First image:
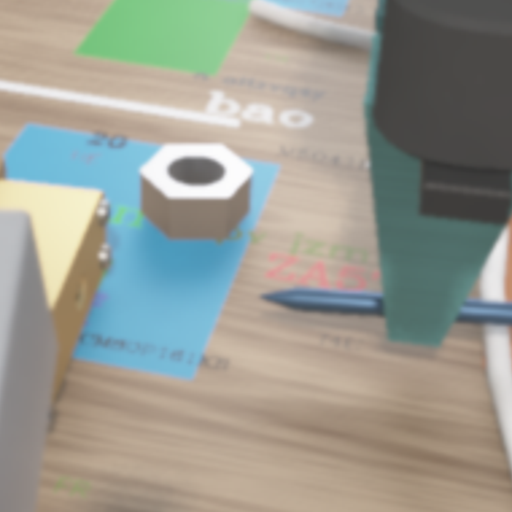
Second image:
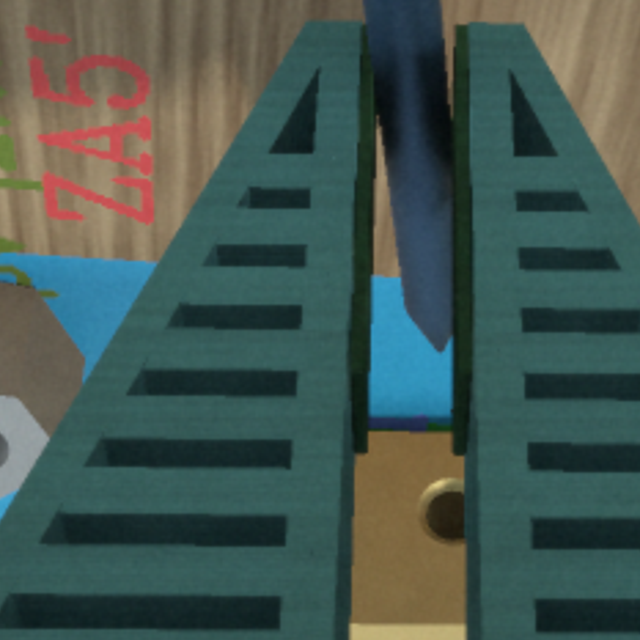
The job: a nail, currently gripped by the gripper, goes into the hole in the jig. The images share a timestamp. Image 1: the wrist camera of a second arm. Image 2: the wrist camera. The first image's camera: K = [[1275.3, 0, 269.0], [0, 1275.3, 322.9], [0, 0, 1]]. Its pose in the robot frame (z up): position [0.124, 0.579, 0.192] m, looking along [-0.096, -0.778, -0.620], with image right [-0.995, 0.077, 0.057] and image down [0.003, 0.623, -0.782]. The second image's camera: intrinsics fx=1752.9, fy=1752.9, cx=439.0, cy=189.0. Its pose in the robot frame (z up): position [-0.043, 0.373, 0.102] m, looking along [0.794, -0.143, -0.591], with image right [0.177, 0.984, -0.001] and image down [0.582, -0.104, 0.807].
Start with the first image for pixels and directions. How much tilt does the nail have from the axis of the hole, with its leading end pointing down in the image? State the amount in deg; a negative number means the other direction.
2.8
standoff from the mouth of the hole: 41.1 mm
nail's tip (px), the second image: (440, 348)
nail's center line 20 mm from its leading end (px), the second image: (427, 229)
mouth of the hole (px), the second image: (453, 511)
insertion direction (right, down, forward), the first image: [-0.99, -0.12, 0.06]
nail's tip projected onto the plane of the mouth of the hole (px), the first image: (83, 275)
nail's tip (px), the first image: (259, 296)
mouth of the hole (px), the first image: (81, 291)
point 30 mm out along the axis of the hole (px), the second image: (460, 380)
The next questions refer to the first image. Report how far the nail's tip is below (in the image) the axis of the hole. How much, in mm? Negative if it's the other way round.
-3.8
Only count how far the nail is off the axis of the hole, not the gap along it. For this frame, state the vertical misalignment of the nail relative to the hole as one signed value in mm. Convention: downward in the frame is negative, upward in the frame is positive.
+3.8 mm
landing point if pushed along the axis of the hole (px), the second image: (433, 535)
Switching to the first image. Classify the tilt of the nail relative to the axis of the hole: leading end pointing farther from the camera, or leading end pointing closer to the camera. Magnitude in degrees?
3.4° closer
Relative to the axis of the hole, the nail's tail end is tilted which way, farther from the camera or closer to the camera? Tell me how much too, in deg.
3.4° farther
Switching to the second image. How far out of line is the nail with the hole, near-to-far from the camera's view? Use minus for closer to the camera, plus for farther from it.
-3.1 mm
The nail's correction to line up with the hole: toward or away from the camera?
Away
